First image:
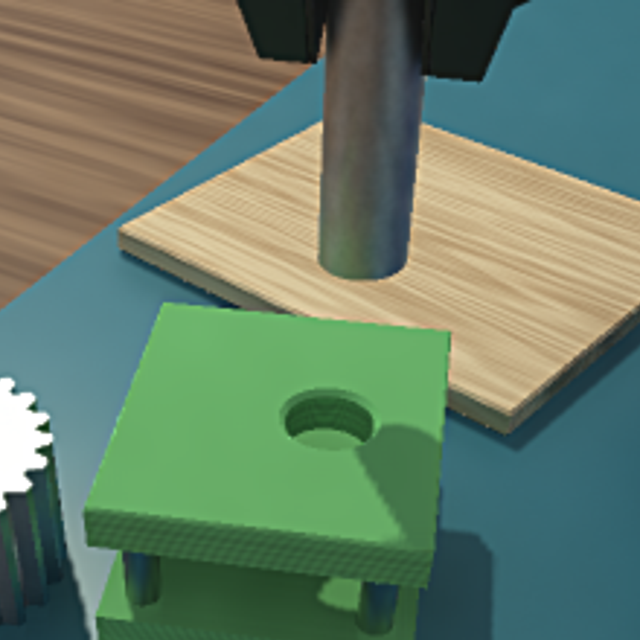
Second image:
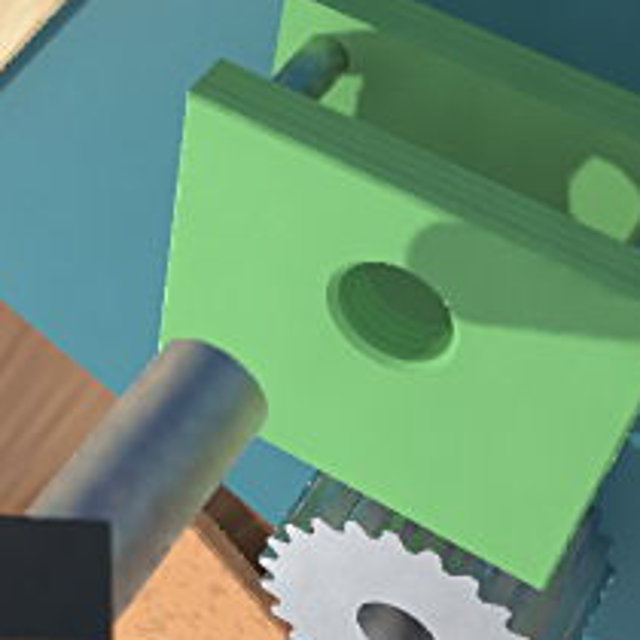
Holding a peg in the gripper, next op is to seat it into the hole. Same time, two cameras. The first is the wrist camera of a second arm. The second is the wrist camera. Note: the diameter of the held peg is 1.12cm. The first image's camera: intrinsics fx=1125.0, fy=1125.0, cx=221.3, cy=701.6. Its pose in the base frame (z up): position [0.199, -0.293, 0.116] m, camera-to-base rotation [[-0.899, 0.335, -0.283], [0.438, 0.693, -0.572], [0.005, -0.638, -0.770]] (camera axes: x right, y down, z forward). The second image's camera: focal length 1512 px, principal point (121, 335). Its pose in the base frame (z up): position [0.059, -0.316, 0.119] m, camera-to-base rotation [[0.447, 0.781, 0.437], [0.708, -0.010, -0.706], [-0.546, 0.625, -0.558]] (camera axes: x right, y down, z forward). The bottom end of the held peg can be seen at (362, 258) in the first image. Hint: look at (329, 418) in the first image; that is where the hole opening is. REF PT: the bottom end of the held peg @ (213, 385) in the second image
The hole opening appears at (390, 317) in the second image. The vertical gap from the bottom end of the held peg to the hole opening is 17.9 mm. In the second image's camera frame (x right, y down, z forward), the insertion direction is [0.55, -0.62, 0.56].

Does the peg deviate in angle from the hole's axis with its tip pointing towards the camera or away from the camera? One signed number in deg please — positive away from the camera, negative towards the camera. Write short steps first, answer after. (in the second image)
If it were straight, the peg would be seen about 55° from end-on
It's seen about 57° from end-on
Its rear end leans 57 - 55 = 2° away from the camera, so its tip points towards the camera
Answer: -2
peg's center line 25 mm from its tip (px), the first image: (377, 39)
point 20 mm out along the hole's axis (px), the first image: (343, 278)
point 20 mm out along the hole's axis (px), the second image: (287, 460)
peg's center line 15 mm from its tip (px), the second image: (119, 505)
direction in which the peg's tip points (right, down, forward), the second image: [0.55, -0.65, 0.53]
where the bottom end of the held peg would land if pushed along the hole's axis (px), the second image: (309, 264)
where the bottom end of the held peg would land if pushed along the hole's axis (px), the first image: (349, 380)
